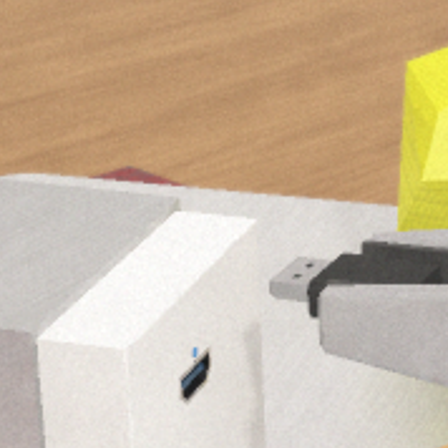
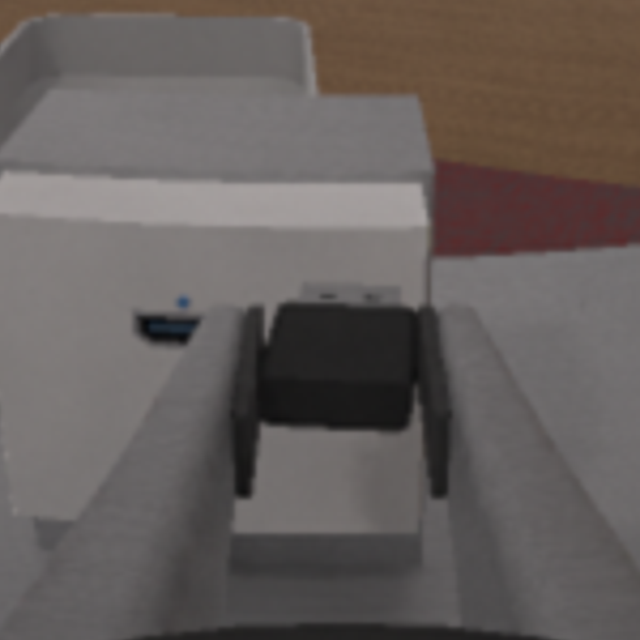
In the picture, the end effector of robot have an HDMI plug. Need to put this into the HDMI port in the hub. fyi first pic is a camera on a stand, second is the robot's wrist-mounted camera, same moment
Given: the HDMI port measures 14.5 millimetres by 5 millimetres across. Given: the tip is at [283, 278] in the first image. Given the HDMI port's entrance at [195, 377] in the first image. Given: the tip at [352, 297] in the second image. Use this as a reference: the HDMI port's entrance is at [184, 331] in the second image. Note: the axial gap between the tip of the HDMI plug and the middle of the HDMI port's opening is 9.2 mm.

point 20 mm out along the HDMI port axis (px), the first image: [295, 389]
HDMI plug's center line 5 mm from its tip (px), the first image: [307, 282]
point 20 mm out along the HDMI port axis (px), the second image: [166, 398]
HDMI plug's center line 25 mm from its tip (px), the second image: [337, 386]
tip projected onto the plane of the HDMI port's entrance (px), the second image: [351, 269]
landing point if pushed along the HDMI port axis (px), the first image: [239, 273]
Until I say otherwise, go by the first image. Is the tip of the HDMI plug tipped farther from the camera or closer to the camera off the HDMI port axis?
farther
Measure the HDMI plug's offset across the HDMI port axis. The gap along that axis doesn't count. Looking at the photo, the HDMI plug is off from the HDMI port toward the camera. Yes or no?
No
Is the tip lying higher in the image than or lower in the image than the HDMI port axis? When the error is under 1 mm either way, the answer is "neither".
higher
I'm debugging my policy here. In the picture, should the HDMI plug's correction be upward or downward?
Downward
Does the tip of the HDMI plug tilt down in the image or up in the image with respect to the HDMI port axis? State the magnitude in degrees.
up, 1.4 degrees
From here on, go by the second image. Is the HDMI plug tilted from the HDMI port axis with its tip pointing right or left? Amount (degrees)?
right, 4.8 degrees
